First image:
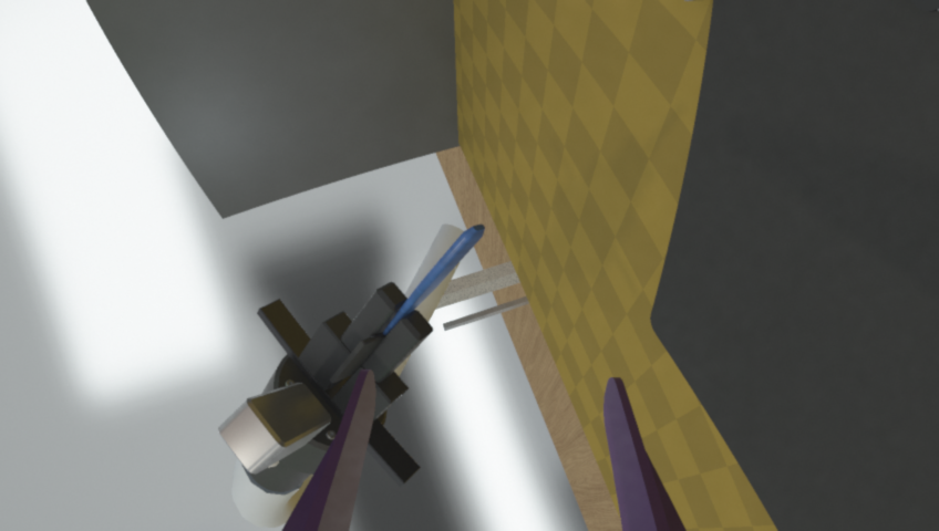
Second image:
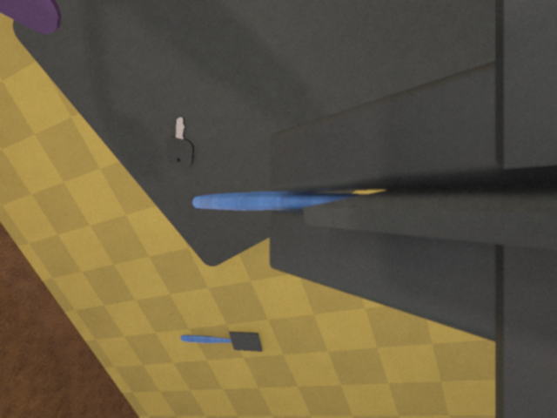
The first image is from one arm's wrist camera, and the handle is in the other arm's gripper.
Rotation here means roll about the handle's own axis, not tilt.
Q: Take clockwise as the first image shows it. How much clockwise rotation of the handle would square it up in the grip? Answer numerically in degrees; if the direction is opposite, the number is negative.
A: -8
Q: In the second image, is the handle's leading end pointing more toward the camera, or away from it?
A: Away
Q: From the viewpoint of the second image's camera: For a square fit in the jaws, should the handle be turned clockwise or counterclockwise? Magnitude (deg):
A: Clockwise, 8°
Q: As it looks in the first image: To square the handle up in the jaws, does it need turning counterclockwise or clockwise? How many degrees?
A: Counterclockwise, 8°
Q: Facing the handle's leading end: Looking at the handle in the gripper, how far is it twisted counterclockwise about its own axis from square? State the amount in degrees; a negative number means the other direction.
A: -8
